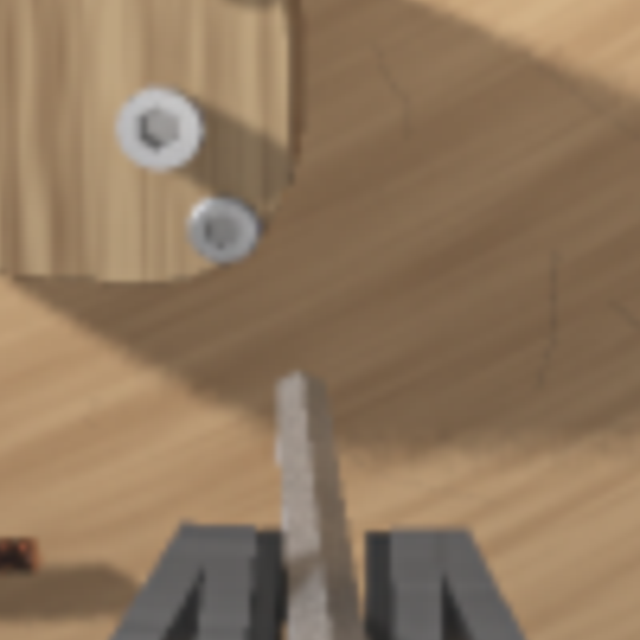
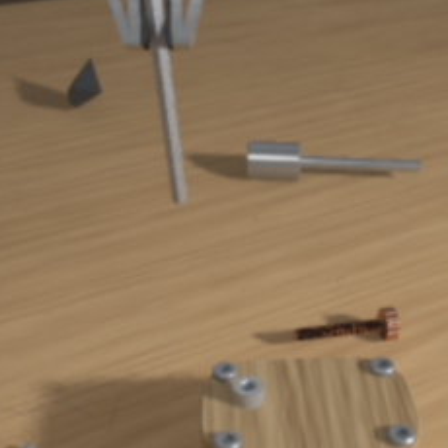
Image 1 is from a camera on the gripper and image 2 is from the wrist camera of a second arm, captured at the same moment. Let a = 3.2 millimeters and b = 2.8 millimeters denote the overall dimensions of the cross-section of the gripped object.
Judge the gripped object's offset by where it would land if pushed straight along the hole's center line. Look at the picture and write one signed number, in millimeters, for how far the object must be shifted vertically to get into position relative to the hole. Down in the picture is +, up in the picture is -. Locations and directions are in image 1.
-11.0 mm

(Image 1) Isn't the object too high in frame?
No

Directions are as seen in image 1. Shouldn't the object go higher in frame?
Yes

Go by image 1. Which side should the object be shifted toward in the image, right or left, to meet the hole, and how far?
Left, 13.1 mm

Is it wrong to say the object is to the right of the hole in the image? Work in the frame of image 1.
No

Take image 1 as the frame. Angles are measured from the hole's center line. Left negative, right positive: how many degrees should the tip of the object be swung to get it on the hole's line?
4°
